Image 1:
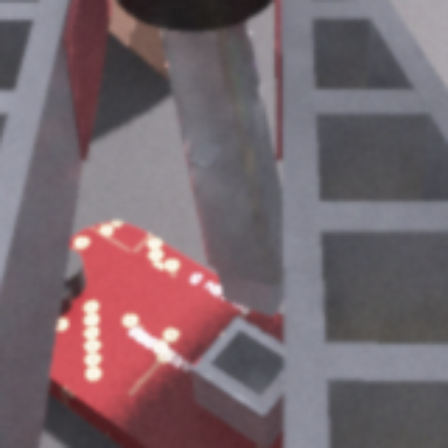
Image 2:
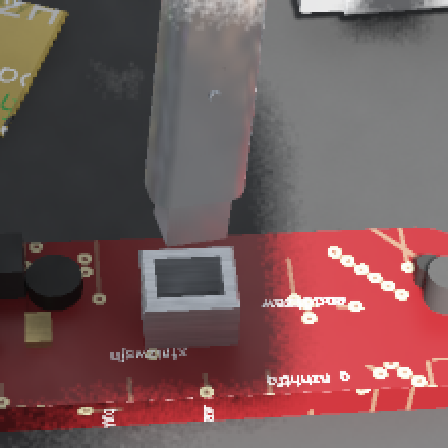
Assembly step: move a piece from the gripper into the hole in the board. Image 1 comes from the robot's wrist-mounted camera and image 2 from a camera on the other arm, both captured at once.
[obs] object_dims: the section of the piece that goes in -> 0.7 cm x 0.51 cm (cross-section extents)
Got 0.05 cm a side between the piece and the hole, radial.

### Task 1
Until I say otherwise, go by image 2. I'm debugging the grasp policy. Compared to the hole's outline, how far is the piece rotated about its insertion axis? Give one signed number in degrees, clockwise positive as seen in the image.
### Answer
-11°

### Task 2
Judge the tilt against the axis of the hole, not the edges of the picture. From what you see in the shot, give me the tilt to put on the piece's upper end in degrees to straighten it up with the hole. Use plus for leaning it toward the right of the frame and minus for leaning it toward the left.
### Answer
-4°

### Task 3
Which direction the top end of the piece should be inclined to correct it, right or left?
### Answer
It should be inclined to the left.

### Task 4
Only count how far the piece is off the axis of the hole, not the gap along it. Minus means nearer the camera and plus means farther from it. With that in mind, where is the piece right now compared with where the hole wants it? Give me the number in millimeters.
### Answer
-2 mm

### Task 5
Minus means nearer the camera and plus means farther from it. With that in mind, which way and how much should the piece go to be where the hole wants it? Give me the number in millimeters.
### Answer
+2 mm

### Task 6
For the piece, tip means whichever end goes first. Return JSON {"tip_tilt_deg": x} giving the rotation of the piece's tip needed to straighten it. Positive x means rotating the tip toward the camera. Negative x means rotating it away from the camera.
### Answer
{"tip_tilt_deg": -2}

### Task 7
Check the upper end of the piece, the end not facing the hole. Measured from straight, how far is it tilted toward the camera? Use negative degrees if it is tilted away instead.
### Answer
-2°
